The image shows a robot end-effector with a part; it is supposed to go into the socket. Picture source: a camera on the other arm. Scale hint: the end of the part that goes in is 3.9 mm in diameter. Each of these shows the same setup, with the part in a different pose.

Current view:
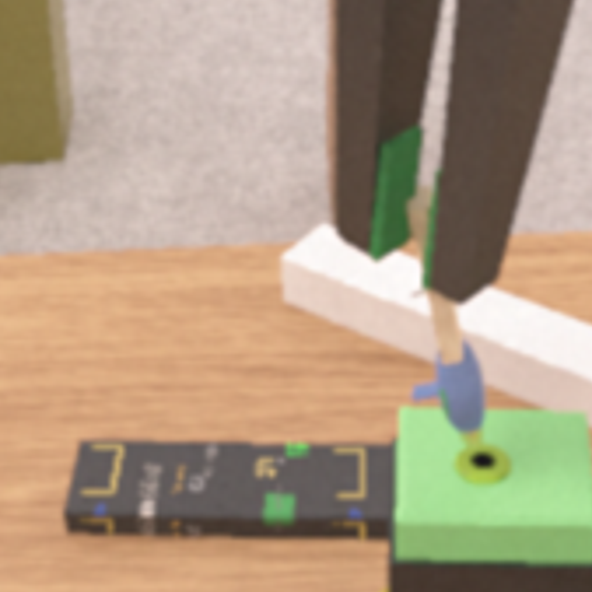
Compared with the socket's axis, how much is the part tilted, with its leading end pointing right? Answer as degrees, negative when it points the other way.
14
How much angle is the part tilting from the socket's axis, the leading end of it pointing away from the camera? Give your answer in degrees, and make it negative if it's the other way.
-11
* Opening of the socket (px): (483, 460)
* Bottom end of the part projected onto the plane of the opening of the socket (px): (472, 464)

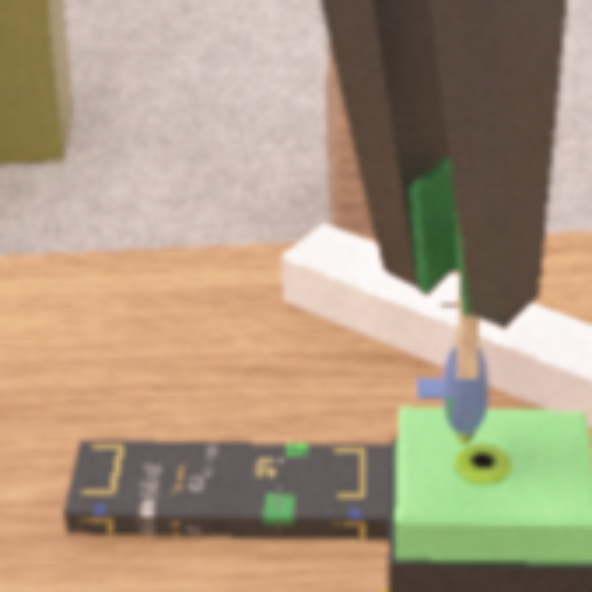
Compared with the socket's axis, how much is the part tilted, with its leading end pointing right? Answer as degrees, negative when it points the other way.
1
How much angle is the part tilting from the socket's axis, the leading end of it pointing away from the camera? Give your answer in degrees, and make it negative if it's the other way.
2
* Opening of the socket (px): (483, 460)
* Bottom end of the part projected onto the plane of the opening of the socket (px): (463, 452)

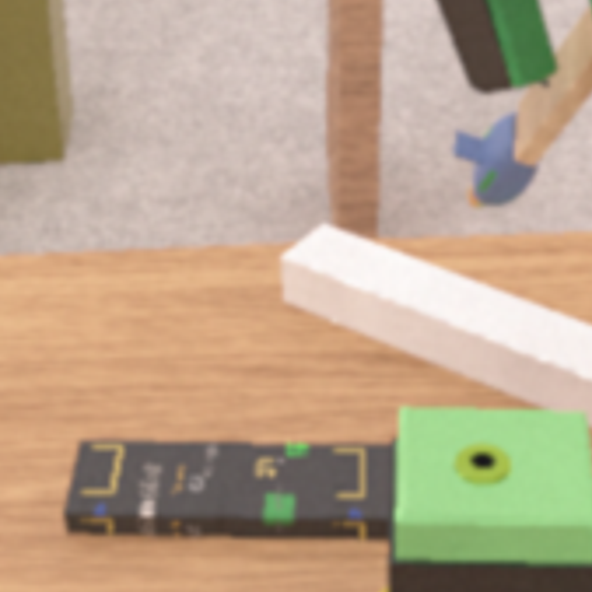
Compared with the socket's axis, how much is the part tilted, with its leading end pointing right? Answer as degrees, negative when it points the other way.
-21
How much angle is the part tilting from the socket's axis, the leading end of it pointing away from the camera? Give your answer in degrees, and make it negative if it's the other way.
23
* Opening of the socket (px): (483, 460)
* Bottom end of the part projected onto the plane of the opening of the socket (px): (459, 462)

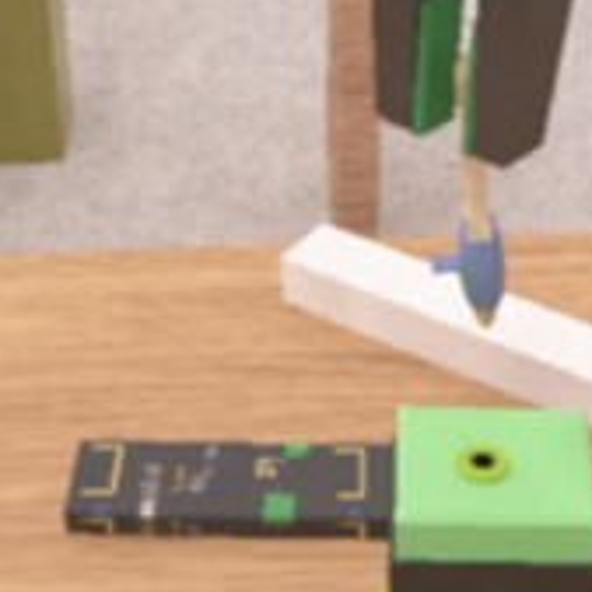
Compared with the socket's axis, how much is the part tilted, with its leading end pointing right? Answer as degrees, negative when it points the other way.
7
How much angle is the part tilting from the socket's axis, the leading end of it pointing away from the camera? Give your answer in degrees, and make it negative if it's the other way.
-4
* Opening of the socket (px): (483, 460)
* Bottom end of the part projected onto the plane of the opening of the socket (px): (477, 448)

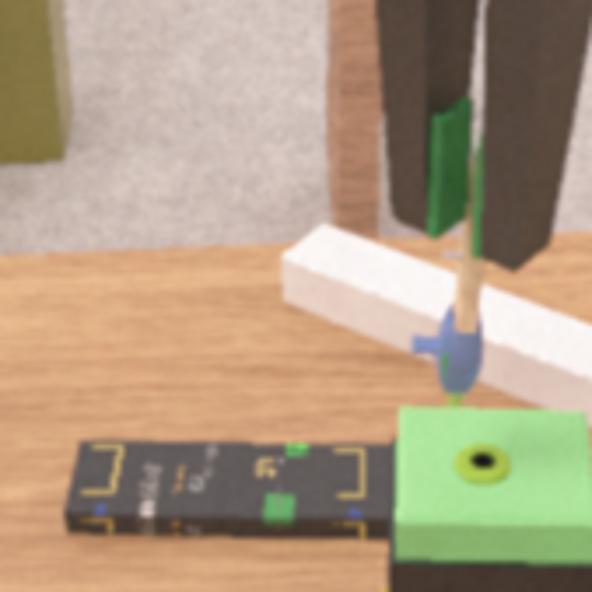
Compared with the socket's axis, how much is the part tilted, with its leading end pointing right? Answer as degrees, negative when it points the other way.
-4
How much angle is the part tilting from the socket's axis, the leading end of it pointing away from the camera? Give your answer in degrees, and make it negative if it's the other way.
-2
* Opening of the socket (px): (483, 460)
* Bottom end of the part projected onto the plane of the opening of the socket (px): (450, 446)

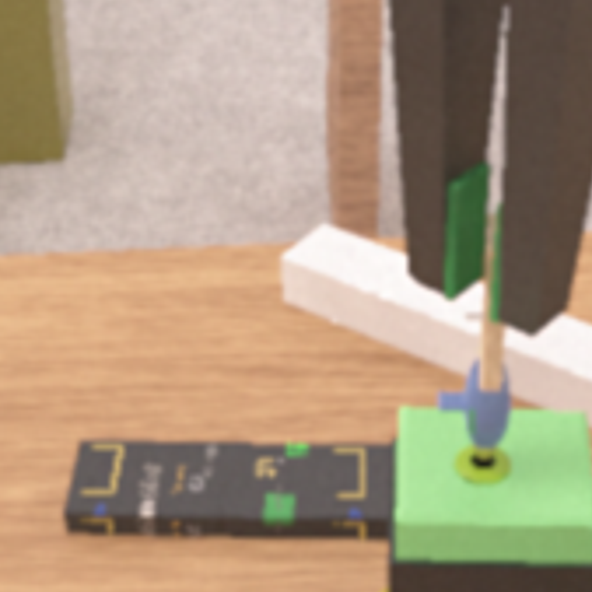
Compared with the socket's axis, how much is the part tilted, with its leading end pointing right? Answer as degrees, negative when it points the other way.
0
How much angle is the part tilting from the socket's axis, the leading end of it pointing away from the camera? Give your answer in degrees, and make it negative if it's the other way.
0
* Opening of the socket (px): (483, 460)
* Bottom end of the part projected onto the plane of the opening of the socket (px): (483, 460)
